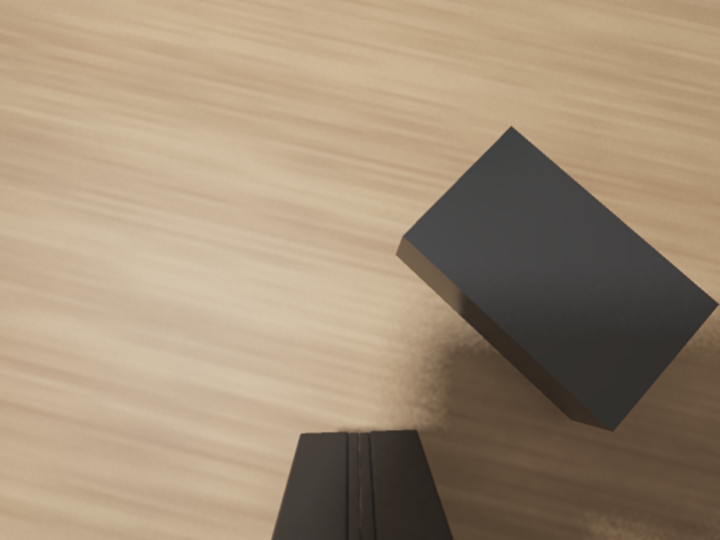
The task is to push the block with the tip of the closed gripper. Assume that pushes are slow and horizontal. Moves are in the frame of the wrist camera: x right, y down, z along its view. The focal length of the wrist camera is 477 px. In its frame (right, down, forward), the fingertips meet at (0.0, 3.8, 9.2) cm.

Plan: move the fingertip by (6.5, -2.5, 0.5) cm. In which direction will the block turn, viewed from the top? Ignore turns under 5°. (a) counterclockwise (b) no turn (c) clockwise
a
